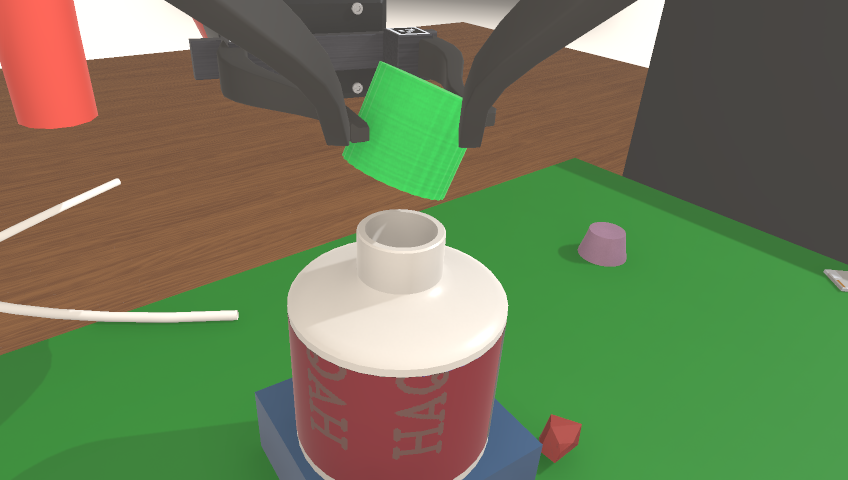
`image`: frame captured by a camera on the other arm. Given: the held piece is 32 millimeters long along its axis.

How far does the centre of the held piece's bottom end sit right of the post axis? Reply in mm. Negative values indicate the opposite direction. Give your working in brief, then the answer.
Lower end at (393, 175), post at (401, 228)
Gap along the axis ≈ 16.4 mm
Pushed straight on, it lands at (392, 219)
Its miss has a component of 9.4 px left
Scale that way ≈ 2.92 px/mm
Offset = 9.4 / 2.92 = 3.2 mm
Final answer: -3.2
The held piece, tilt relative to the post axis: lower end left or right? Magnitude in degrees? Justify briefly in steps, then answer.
Lower end at (393, 175)
30 mm back along its center line: (430, 90)
If it were straight, that would be at (396, 85)
The difference has a component of 34.4 px right
At about 3.19 px/mm, that's 34.4 / 3.19 = 10.8 mm
Its top leans asin(10.8 / 30) = 21° that way, so its lower end points left
Final answer: left, 21°
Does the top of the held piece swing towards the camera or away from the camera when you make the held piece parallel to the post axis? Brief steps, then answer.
If it were straight, the held piece would be seen about 66° from end-on
It's seen about 79° from end-on
Its top leans 79 - 66 = 13° away from the camera, so its lower end points towards the camera
Final answer: towards
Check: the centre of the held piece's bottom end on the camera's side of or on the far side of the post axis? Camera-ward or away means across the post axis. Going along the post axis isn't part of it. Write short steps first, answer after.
Lower end at (393, 175), post at (401, 228)
Gap along the axis ≈ 16.4 mm
Pushed straight on, it lands at (392, 219)
Its miss has a component of 9.3 px away from the camera
Scale that way ≈ 1.4 px/mm
Offset = 9.3 / 1.4 = 6.6 mm
Final answer: far side
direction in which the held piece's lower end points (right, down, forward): [-0.40, 0.88, 0.26]
